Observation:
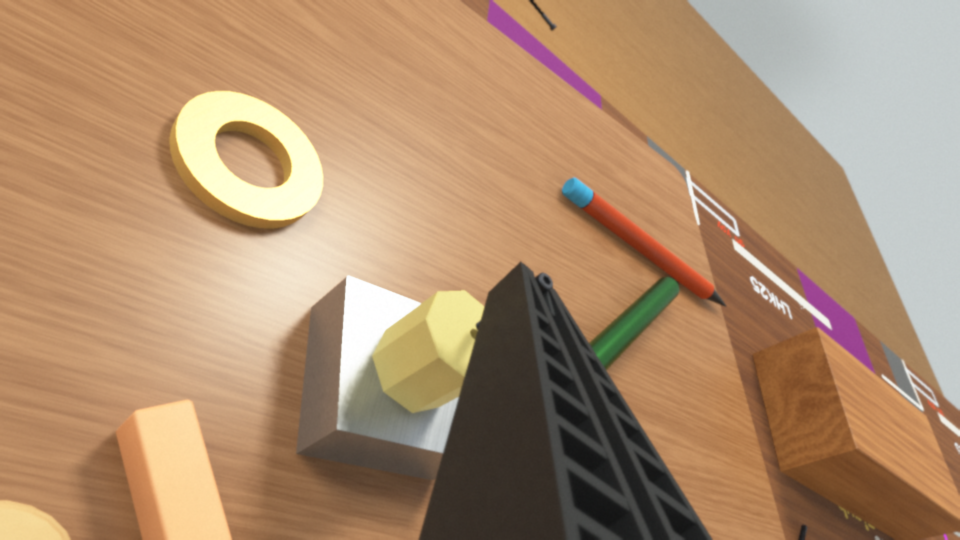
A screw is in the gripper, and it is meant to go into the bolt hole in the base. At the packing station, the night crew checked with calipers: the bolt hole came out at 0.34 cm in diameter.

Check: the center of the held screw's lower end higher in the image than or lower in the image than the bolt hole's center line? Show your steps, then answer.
Tip at (479, 327), bolt hole at (474, 334)
Gap along the axis ≈ 2.9 mm
Pushed straight in, it lands at (472, 331)
Its miss has a component of 3.3 px up in the image
Scale that way ≈ 3.74 px/mm
Offset = 3.3 / 3.74 = 0.9 mm
Final answer: Higher

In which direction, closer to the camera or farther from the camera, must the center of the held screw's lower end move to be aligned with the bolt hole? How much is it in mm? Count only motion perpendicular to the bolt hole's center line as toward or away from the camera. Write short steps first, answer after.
Tip at (479, 327), bolt hole at (474, 334)
Gap along the axis ≈ 2.9 mm
Pushed straight in, it lands at (472, 331)
Its miss has a component of 0.8 px closer to the camera
Scale that way ≈ 2.43 px/mm
Offset = 0.8 / 2.43 = 0.3 mm
Final answer: 0.3 mm farther

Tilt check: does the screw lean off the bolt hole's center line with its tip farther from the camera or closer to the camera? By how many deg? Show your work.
If it were straight, the screw would be seen about 50° from end-on
It's seen about 49° from end-on
Its back end leans 50 - 49 = 1° closer to the camera, so its tip points farther from the camera
Final answer: 1 deg farther

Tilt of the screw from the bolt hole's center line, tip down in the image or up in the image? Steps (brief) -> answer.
Tip at (479, 327)
20 mm back along its center line: (529, 292)
If it were straight, that would be at (532, 294)
The difference has a component of 3.2 px up in the image
At about 4.06 px/mm, that's 3.2 / 4.06 = 0.8 mm
Its back end leans asin(0.8 / 20) = 2° that way, so its tip points down in the image
Final answer: Down
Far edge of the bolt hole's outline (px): (478, 332)
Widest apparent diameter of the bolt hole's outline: 13 px
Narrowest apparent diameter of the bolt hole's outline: 8 px
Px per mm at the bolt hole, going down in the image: 3.7
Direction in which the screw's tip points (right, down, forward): [-0.62, 0.49, 0.62]
